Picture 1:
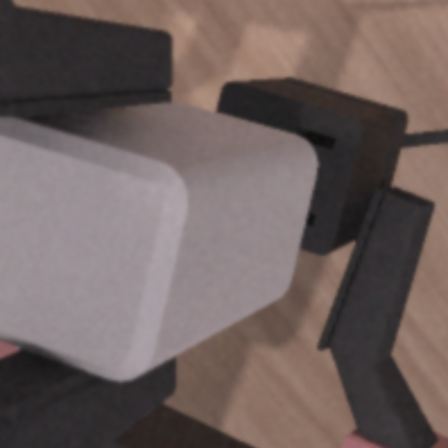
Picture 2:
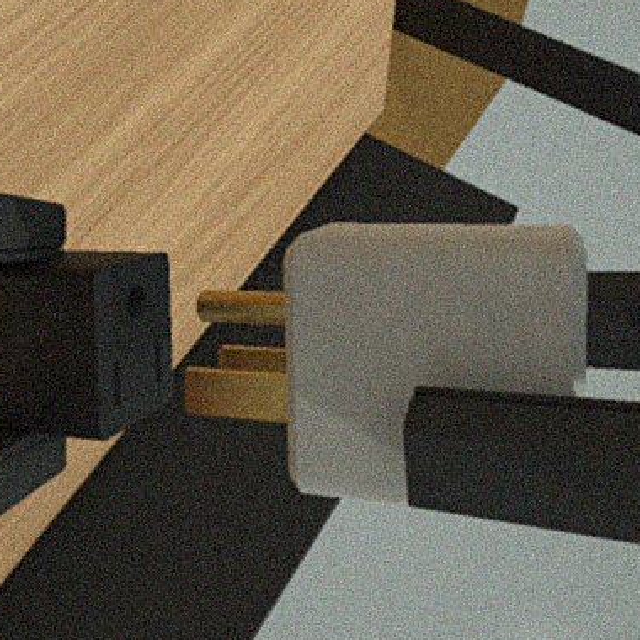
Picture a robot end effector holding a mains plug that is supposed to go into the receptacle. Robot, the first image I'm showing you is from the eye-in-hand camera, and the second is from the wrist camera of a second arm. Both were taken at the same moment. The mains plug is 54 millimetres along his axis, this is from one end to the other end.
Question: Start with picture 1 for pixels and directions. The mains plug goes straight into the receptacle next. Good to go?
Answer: Yes. It's lined up and straight, so push it straight in.
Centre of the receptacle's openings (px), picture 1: (276, 167)
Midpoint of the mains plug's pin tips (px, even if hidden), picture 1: (245, 175)
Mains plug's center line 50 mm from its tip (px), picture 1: (32, 230)
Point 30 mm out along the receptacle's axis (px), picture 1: (181, 192)
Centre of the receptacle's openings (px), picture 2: (137, 340)
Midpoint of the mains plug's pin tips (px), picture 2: (202, 343)
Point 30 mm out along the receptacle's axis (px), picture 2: (324, 351)
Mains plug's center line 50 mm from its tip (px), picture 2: (552, 364)
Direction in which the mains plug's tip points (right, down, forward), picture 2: [-0.95, -0.01, 0.31]
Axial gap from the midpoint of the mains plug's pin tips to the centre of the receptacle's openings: 11.0 mm
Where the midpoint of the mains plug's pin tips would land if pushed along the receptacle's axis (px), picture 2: (137, 340)
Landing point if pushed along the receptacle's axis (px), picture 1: (276, 167)
